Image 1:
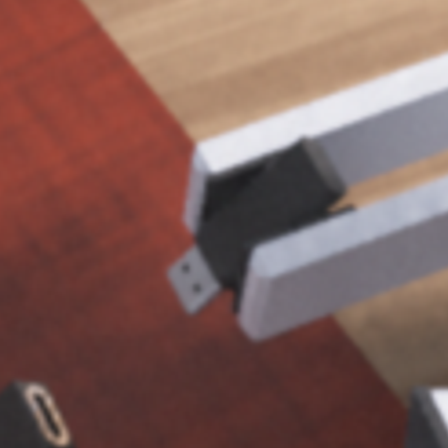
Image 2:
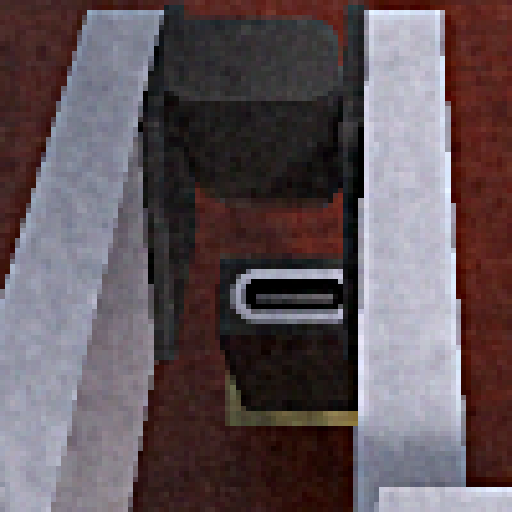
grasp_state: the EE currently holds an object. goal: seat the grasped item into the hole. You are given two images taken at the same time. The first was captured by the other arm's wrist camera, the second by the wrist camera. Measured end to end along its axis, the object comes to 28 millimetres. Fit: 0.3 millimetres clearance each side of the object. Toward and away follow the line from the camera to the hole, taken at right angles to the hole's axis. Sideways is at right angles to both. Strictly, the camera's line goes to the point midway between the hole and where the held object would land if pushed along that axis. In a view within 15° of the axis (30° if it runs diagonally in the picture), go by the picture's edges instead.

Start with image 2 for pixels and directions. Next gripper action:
It's lined up and straight, so push it straight in.
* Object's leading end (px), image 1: (180, 293)
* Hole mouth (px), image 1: (47, 415)
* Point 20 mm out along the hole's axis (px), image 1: (133, 337)
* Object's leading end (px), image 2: (276, 194)
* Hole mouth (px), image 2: (294, 295)
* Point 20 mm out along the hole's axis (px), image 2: (283, 232)
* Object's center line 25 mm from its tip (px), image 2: (255, 78)
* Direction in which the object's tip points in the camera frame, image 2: [0.00, 0.31, 0.95]
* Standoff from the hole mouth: 30 mm
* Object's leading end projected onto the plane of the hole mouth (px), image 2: (294, 295)
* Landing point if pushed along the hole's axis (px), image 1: (47, 415)
